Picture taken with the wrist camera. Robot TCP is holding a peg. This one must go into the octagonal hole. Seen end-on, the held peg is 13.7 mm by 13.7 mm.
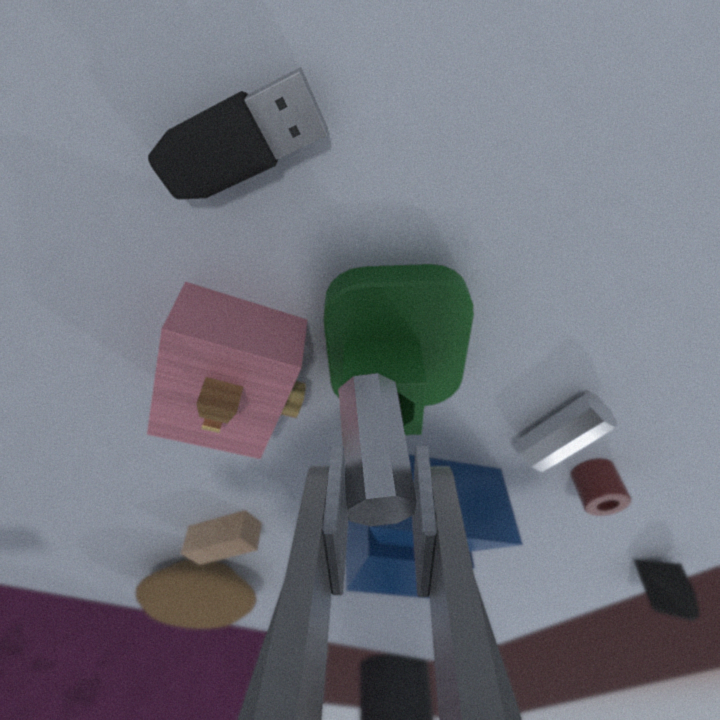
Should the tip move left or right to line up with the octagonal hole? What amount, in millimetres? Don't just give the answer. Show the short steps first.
Tip at [367, 392], octagonal hole at [384, 412]
Gap along the axis ≈ 2.3 mm
Pushed straight in, it lands at [367, 385]
Its miss has a component of 15.8 px left
Scale that way ≈ 3.92 px/mm
Offset = 15.8 / 3.92 = 4.0 mm
Answer: Right, 4.0 mm

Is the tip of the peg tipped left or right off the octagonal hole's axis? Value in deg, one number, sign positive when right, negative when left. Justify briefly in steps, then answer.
Tip at [367, 392]
20 mm back along its center line: [376, 466]
If it were straight, that would be at [369, 462]
The difference has a component of 6.8 px right
At about 4.71 px/mm, that's 6.8 / 4.71 = 1.4 mm
Its rear end leans asin(1.4 / 20) = 4° that way, so its tip points left
Answer: -4

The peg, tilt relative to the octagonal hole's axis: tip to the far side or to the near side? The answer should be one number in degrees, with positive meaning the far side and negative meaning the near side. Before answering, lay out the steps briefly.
If it were straight, the peg would be seen about 47° from end-on
It's seen about 53° from end-on
Its rear end leans 53 - 47 = 6° to the far side, so its tip points to the near side
Answer: -6

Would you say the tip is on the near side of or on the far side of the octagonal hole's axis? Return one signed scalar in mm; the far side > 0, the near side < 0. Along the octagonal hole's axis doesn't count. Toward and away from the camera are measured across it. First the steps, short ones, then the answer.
Tip at [367, 392], octagonal hole at [384, 412]
Gap along the axis ≈ 2.3 mm
Pushed straight in, it lands at [367, 385]
Its miss has a component of 27.6 px to the near side
Scale that way ≈ 2.63 px/mm
Offset = 27.6 / 2.63 = 10.5 mm
Answer: -10.5
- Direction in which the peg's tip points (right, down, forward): [-0.09, -0.75, 0.66]
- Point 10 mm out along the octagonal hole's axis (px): [386, 443]
